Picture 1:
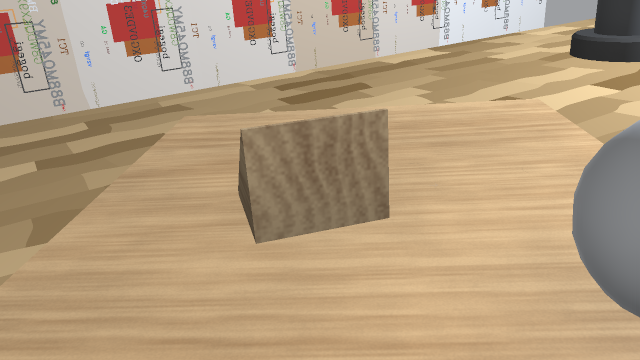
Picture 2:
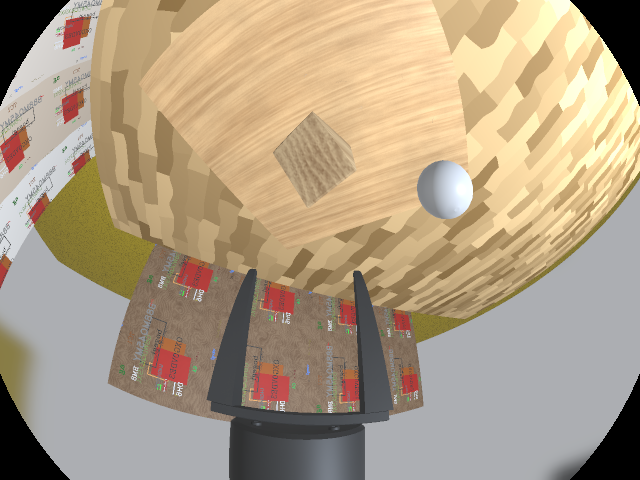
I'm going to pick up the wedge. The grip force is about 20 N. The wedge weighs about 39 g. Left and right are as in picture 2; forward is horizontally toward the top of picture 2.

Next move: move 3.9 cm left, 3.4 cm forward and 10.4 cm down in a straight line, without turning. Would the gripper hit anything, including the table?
Yes.
